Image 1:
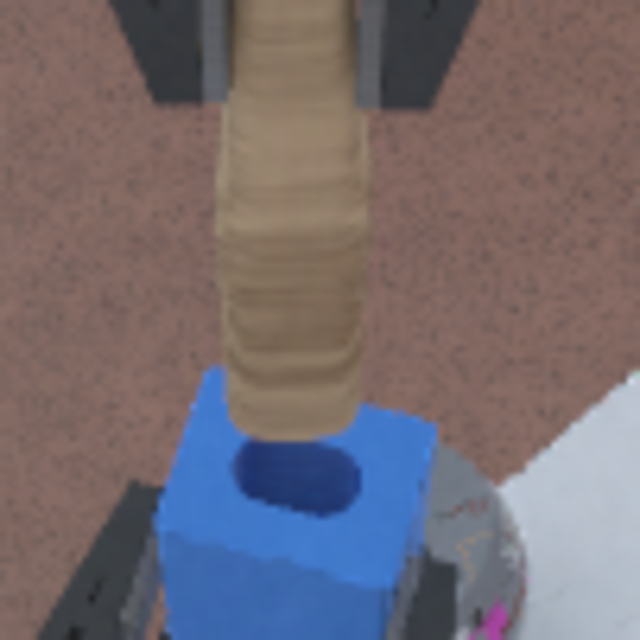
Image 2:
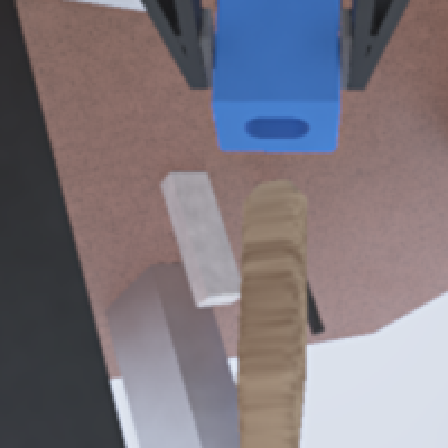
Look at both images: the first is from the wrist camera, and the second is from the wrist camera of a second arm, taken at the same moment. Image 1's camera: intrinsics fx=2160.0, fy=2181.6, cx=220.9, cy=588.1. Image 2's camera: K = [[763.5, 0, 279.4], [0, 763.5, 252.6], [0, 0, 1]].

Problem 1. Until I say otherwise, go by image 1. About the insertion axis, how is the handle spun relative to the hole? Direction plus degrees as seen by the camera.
CCW 19.1°
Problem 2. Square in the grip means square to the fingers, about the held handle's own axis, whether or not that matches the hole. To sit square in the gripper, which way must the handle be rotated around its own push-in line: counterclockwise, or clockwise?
It must be rotated clockwise, by 5.5 degrees.
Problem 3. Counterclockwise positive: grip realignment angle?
-5.5°
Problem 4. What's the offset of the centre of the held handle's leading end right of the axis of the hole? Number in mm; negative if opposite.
-0.4
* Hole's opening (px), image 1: [296, 474]
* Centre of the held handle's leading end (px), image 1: [293, 421]
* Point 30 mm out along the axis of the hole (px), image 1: [297, 346]
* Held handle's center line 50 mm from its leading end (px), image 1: [293, 158]
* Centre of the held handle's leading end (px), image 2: [275, 186]
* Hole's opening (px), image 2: [276, 128]
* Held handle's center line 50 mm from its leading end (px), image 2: [270, 404]
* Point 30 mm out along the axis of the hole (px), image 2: [274, 244]
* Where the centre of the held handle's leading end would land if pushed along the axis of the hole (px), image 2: [276, 124]
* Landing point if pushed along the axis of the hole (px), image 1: [293, 487]
